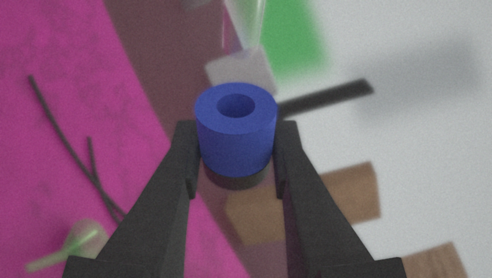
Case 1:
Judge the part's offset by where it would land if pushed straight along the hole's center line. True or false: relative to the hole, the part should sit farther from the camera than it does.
False
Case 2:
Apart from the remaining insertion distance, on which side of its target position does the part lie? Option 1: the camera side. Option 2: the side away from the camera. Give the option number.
2
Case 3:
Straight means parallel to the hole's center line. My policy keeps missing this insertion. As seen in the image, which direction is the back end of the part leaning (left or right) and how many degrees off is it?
Right, 4 degrees
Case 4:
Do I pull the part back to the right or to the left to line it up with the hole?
left
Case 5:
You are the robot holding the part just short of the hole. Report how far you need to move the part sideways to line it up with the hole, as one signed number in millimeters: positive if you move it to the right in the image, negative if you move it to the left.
-1.1 mm
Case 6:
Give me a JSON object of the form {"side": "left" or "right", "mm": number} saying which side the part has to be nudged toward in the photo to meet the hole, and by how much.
{"side": "left", "mm": 1.1}
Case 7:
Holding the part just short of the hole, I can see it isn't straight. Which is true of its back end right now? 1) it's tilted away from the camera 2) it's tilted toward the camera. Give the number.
2
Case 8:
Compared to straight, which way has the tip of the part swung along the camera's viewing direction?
Away from the camera
